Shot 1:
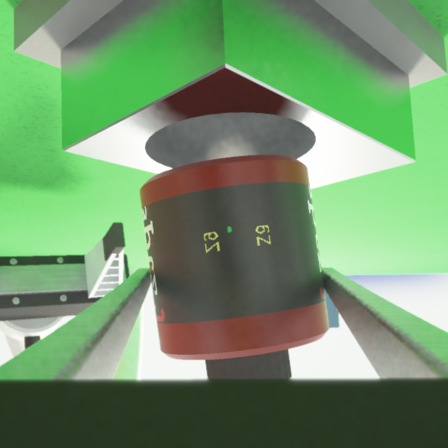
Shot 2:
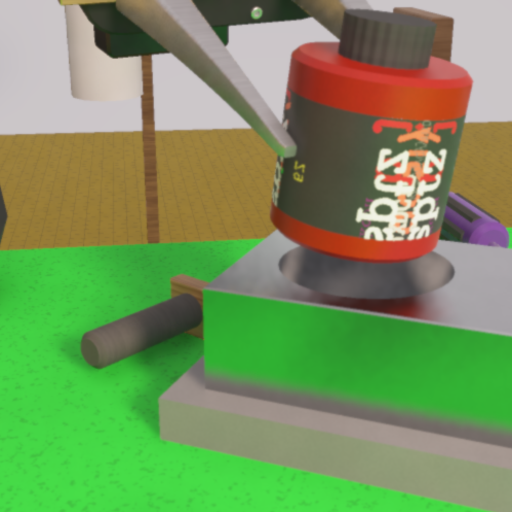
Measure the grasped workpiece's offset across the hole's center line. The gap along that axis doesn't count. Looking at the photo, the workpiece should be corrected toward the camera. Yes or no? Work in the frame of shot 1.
No

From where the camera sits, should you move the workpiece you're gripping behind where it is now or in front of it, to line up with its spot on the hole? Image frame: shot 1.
Behind

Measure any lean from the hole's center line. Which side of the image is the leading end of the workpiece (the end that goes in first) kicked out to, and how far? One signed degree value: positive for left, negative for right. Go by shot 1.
5°

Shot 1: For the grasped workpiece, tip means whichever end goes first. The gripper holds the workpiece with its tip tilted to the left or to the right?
The tip is tilted to the left.

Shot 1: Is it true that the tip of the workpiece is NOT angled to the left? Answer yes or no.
no

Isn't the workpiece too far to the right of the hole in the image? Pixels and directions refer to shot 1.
No

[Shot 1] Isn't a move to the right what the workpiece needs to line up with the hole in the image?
Yes

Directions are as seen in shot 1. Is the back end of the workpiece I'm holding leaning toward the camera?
No.

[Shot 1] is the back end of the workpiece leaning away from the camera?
yes
